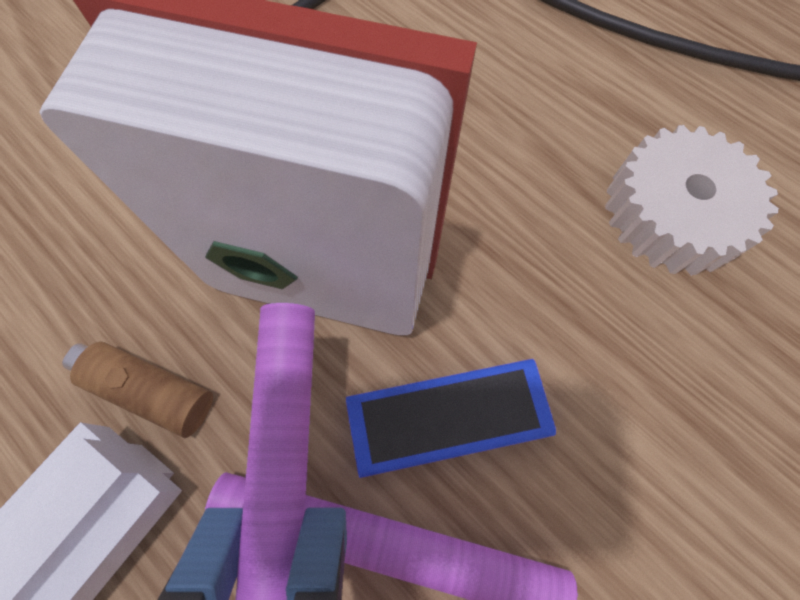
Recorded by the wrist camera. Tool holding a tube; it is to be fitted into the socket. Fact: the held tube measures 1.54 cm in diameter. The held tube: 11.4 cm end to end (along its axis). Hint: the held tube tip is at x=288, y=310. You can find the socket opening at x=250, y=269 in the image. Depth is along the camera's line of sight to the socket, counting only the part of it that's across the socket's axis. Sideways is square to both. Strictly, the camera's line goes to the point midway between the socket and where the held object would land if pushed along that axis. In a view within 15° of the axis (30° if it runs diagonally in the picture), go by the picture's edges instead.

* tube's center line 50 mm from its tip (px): x=275, y=496
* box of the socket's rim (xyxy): [222, 255, 277, 281]
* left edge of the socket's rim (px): x=222, y=259
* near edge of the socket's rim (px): x=252, y=260
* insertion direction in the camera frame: [0.25, -0.91, 0.33]
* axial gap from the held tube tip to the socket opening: 1.06 cm
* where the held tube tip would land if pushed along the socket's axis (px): x=299, y=277
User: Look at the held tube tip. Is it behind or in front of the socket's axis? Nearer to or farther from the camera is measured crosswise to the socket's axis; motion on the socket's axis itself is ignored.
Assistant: in front
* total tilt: 14.7 degrees
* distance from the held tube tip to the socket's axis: 1.69 cm
